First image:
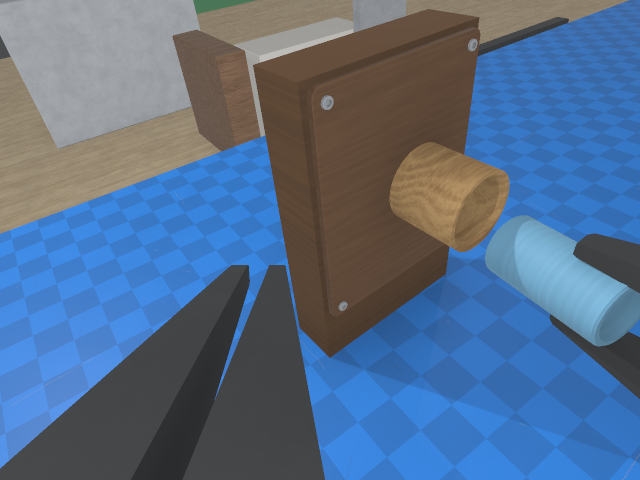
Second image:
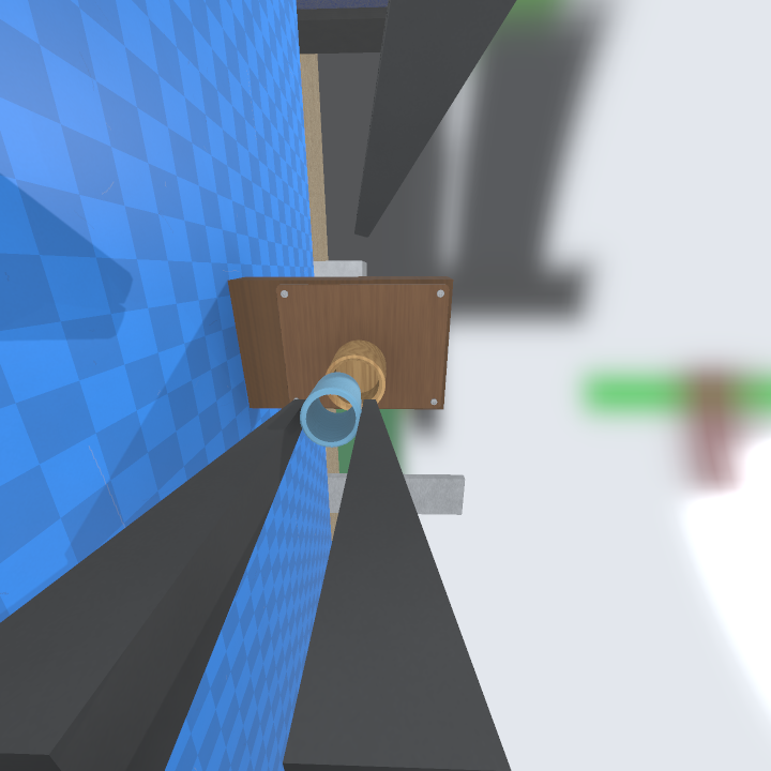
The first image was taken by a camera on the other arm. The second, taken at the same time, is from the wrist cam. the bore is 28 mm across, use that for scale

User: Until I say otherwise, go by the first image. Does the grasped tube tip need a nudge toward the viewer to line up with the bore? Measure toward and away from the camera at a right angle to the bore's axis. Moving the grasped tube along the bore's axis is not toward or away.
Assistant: Yes
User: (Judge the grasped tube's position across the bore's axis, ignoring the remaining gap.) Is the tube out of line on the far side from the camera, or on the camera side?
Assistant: On the far side from the camera, 5.3 mm.
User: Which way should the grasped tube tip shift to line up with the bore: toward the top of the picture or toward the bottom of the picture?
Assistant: Up
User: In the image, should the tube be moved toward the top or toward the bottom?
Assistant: Top
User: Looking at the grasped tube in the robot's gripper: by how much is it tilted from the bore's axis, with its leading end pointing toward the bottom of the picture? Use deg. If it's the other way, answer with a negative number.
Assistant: -4
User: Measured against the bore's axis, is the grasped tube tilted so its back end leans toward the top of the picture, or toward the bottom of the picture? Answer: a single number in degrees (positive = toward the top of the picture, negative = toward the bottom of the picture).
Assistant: -4
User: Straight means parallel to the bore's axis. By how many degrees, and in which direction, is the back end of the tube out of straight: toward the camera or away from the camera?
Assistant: 13°, toward the camera
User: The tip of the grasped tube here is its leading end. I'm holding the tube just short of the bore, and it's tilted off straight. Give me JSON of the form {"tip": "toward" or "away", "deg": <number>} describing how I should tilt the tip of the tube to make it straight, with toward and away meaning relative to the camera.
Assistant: {"tip": "toward", "deg": 13}
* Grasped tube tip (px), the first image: [510, 244]
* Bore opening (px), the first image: [481, 212]
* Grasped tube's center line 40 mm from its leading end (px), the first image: [607, 305]
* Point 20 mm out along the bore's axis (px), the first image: [527, 235]
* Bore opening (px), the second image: [354, 384]
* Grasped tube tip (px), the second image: [337, 395]
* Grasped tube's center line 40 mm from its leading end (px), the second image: [332, 415]
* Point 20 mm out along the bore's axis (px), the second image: [351, 399]
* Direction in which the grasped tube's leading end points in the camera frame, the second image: [-0.07, -0.17, 0.98]
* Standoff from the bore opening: 14.6 mm
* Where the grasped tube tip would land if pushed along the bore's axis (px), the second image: [341, 384]
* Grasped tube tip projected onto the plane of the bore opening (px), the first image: [478, 228]
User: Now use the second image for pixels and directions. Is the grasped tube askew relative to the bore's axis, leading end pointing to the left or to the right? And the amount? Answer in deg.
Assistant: Left, 1°
